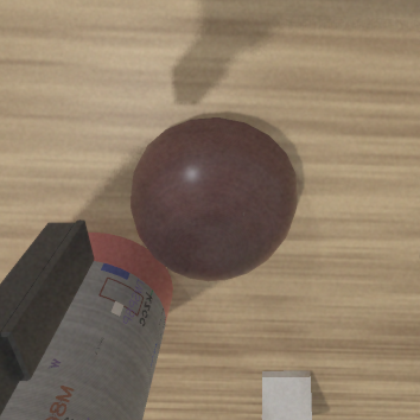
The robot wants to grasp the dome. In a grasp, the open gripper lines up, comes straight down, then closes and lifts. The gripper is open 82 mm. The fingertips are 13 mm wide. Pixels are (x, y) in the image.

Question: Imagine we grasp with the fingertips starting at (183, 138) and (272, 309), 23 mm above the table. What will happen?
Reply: It slips out of the fingers as they lift.
